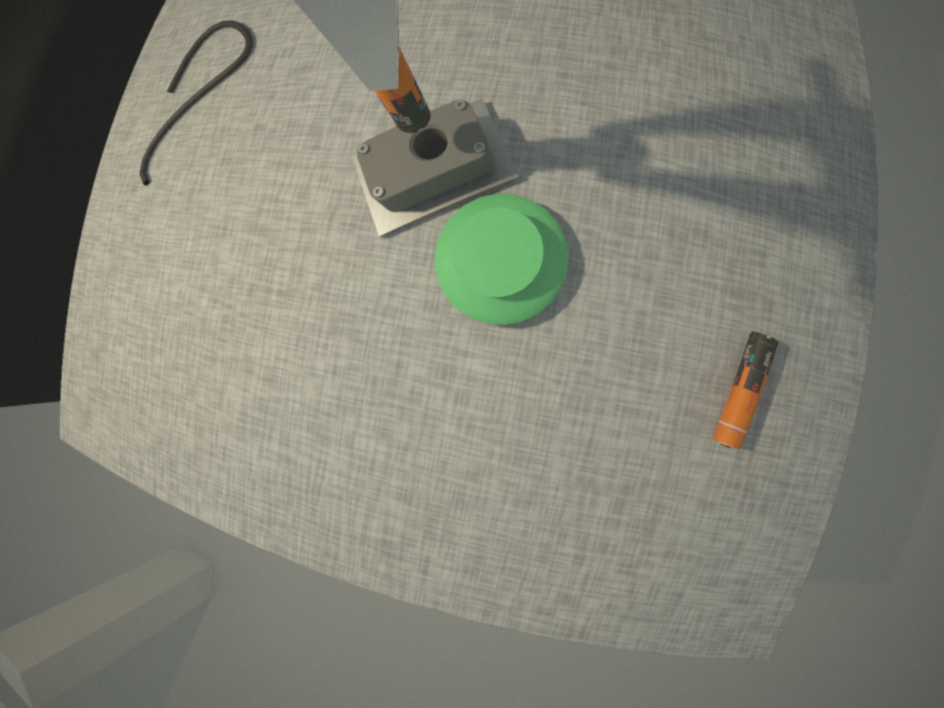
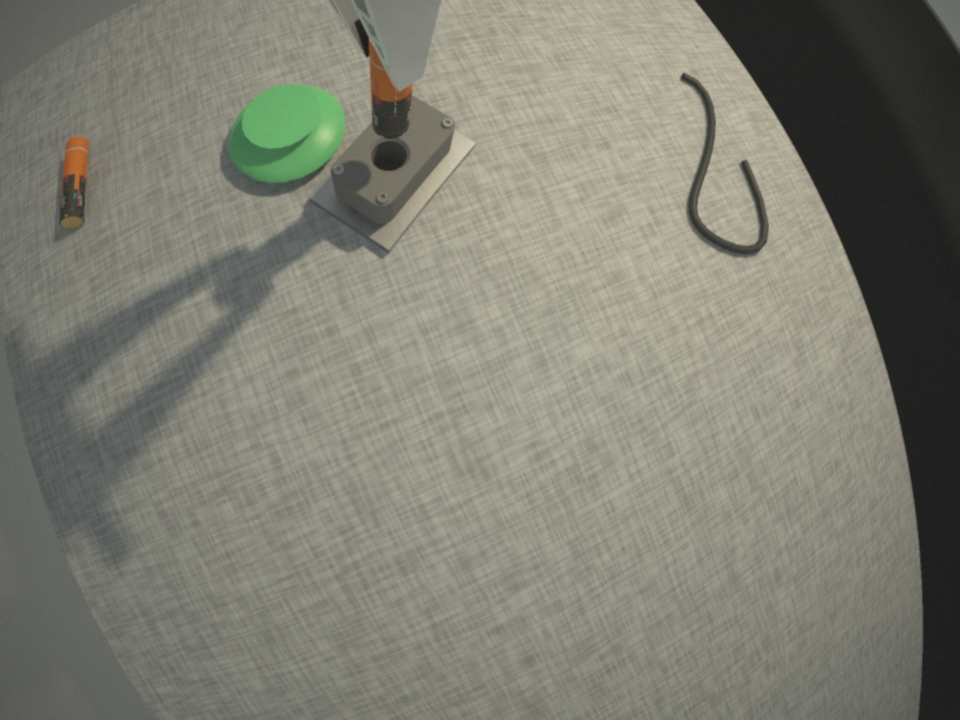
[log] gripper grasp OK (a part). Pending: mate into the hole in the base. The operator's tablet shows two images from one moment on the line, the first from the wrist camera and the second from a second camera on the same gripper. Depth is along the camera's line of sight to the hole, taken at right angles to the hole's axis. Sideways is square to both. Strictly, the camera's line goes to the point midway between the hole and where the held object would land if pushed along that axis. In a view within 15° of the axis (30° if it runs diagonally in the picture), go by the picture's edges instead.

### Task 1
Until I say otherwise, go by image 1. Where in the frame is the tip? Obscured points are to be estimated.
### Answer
(413, 117)

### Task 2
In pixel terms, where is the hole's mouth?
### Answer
(429, 142)

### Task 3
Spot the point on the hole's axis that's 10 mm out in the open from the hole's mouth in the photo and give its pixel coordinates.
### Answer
(424, 134)

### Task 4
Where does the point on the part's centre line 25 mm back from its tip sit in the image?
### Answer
(398, 92)

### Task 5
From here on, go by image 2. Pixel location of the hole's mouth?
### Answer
(388, 154)

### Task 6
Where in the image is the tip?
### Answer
(390, 123)

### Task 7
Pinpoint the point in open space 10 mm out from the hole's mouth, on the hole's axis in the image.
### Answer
(388, 144)

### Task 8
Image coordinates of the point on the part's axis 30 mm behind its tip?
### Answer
(391, 88)

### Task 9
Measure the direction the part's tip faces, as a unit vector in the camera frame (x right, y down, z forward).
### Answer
[-0.17, 0.08, 0.98]

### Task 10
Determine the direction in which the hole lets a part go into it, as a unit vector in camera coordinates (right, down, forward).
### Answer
[-0.17, 0.12, 0.98]

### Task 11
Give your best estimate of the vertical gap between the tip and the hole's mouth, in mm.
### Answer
30 mm

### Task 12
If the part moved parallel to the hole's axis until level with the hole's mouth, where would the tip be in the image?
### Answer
(390, 154)

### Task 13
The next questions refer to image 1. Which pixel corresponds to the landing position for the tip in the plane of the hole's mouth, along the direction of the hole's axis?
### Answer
(428, 141)

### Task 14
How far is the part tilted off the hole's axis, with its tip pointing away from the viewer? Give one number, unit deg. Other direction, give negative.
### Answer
-1

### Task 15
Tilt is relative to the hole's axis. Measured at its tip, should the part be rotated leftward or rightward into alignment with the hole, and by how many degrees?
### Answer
Rightward, 2°

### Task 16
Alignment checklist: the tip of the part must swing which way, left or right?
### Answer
right

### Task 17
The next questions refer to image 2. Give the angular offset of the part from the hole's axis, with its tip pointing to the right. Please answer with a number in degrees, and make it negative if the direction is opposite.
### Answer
0
